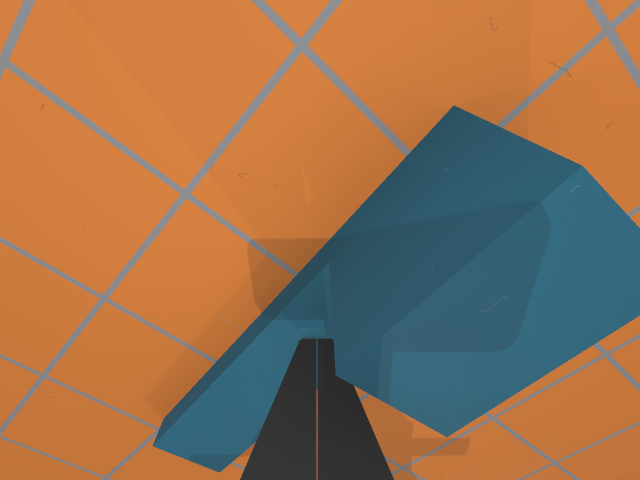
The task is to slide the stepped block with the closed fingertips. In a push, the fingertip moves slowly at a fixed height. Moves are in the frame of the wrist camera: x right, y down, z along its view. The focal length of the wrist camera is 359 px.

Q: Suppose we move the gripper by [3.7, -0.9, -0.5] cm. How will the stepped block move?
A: It slides, and turns counterclockwise by about 10° (seen from above).

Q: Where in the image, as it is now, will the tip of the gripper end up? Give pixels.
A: [440, 317]

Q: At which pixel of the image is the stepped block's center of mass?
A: [369, 308]
